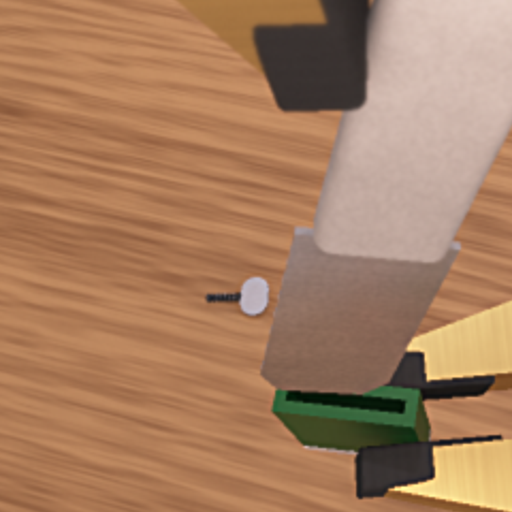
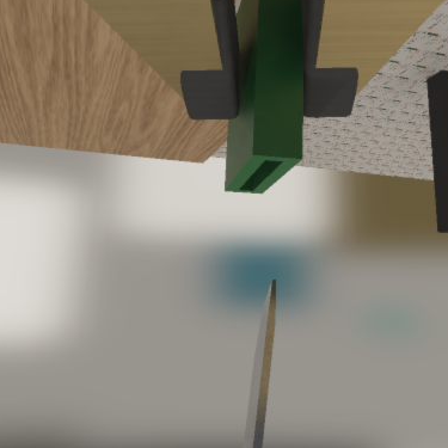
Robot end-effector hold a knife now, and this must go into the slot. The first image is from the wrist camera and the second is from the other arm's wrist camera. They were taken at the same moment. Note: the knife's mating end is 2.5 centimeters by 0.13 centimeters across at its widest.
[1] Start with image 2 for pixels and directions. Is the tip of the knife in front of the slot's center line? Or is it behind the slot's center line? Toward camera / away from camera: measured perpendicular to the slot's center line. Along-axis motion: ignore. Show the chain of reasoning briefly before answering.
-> Image 2: tip at x=269, y=295, slot at x=258, y=177
Image 1: tip at x=319, y=390, slot at x=345, y=400
Let g be the gap along the axis, d the offset away from image 2's camera, and s the offset to the right in image 2
s ≈ 2.6 mm
In image 2 it looks 21.0 mm out along the axis: 0.98 g + 0.21 d = 21.0
In image 1 it looks -3.3 mm across the axis (right is positive): -0.88 d - 0.48 s = -3.3
Solving: g = 20.9 mm, d = 2.3 mm
Final answer: Behind
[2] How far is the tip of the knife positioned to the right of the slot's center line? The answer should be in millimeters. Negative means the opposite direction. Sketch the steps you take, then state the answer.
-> Tip at x=269, y=295, slot at x=258, y=177
Gap along the axis ≈ 21.0 mm
Pushed straight in, it lands at x=272, y=180
Its miss has a component of 14.0 px to the right
Scale that way ≈ 5.28 px/mm
Offset = 14.0 / 5.28 = 2.7 mm
Final answer: 2.7
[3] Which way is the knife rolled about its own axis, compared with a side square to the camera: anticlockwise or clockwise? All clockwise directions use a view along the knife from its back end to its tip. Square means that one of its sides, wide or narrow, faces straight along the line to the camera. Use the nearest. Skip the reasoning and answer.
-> Clockwise
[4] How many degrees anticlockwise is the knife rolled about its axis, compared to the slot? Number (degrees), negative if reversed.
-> 8
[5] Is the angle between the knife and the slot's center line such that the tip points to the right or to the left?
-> Right
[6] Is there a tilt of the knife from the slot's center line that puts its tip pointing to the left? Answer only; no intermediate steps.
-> No
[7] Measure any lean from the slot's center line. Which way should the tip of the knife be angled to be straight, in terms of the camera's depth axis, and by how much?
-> Toward the camera, 17°
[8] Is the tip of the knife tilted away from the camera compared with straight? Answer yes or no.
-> yes
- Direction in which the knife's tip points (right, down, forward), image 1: [-0.26, 0.56, 0.79]
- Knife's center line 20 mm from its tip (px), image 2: x=254, y=419
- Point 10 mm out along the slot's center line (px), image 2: x=256, y=231
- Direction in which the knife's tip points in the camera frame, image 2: [0.11, -0.81, 0.57]
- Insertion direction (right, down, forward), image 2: [0.02, -0.95, 0.31]
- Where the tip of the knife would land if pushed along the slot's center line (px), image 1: x=335, y=413
